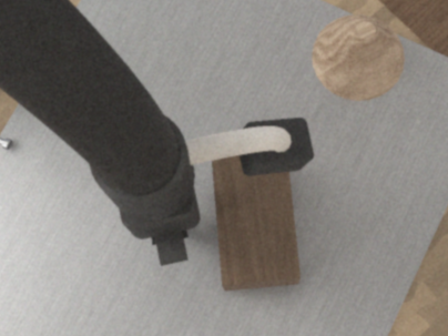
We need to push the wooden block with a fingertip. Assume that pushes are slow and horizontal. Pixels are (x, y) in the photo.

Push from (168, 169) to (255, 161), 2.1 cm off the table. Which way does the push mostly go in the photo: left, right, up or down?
right

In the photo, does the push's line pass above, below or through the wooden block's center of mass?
Above it

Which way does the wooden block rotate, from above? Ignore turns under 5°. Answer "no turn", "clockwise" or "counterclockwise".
clockwise
